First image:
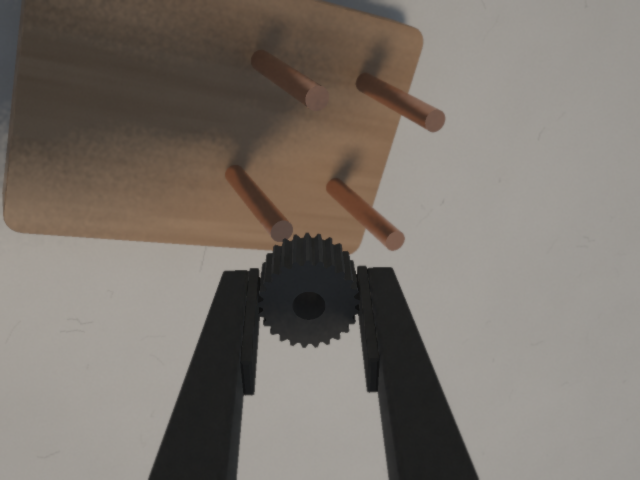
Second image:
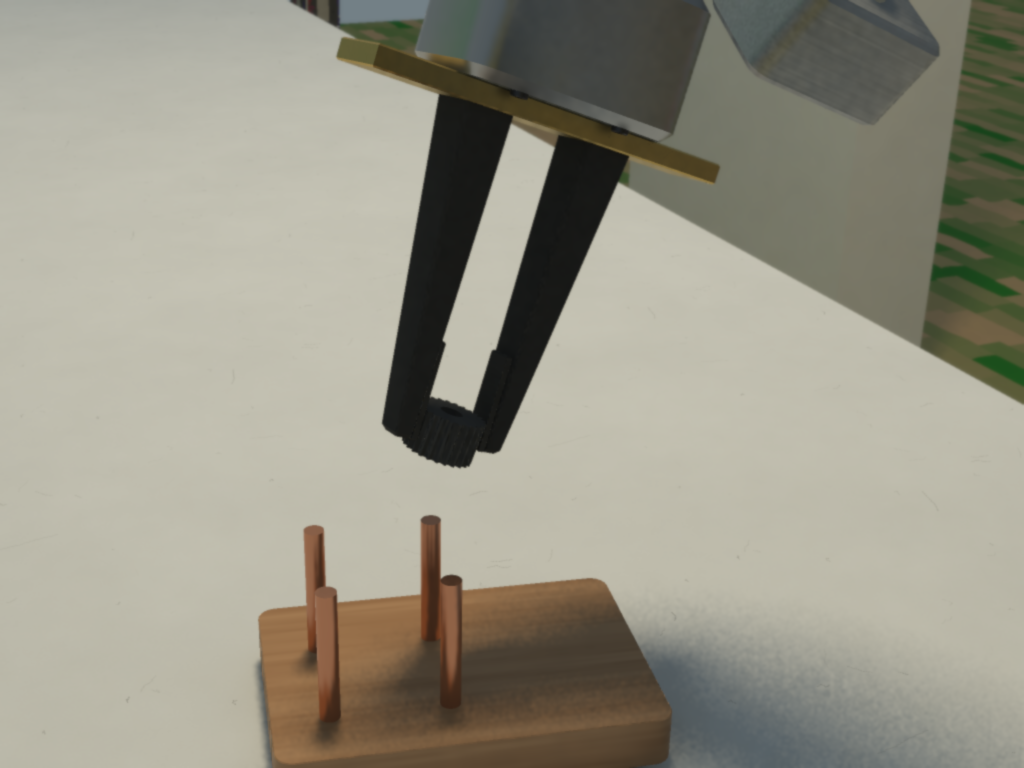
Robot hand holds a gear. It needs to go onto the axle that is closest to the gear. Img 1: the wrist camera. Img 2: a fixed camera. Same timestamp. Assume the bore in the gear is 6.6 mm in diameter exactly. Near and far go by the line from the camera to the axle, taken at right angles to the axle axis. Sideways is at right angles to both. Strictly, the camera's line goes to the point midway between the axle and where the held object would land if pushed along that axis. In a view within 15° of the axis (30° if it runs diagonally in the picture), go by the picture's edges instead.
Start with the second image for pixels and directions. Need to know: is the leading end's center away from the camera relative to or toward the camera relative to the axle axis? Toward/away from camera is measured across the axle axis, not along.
Away

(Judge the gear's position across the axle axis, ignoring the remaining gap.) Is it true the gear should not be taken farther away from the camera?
Yes

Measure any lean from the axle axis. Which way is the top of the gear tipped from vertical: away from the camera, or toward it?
away

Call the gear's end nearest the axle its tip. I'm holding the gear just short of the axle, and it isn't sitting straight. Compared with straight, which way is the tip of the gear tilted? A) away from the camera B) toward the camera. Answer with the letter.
B

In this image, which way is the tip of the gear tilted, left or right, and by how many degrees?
Left, 20 degrees

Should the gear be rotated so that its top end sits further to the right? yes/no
no
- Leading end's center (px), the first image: [308, 275]
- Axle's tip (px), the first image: [281, 231]
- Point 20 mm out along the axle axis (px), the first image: [313, 270]
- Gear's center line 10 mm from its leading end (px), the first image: [308, 299]
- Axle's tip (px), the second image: [430, 520]
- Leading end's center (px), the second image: [436, 451]
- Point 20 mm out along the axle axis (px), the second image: [430, 457]
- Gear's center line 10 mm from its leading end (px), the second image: [448, 419]
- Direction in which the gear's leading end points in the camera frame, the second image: [-0.36, 0.90, 0.24]
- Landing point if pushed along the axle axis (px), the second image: [436, 518]
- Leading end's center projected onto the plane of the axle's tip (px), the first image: [274, 233]
